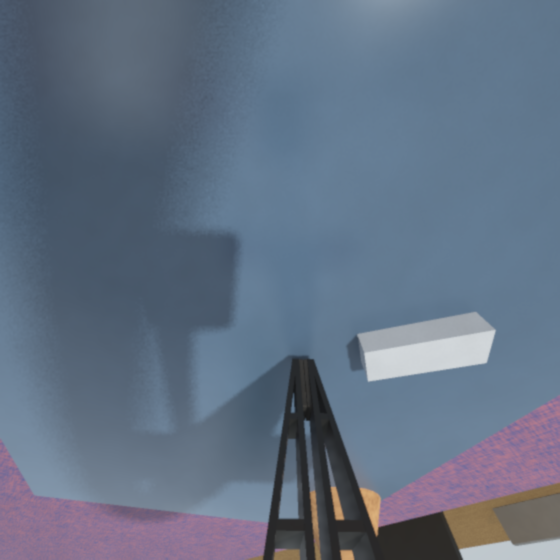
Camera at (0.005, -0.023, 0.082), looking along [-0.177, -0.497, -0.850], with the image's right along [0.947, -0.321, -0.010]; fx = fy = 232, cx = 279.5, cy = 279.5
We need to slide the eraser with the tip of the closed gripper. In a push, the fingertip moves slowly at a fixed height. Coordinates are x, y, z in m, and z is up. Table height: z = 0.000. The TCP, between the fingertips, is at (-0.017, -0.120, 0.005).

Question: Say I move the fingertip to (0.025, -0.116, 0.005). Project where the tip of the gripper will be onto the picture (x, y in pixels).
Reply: (386, 342)

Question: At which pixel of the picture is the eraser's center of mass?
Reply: (419, 348)

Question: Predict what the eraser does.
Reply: It slides, and turns clockwise by about 15° (seen from above).
